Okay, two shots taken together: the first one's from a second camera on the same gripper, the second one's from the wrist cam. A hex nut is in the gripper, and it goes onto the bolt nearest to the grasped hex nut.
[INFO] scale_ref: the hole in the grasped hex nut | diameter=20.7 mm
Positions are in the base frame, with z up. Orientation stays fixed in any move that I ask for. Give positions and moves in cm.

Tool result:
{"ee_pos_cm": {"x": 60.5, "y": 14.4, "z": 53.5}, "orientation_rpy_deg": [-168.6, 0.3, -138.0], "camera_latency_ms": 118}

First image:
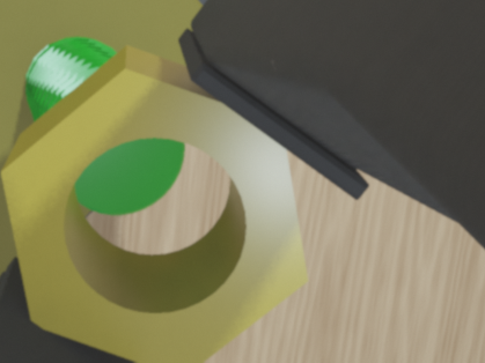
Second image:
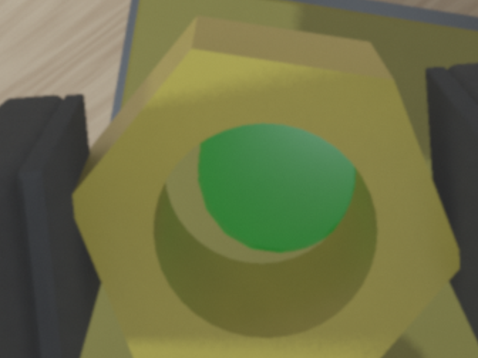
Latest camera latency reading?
118 ms
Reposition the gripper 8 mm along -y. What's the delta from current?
{"x": 0.0, "y": -0.8, "z": 0.0}
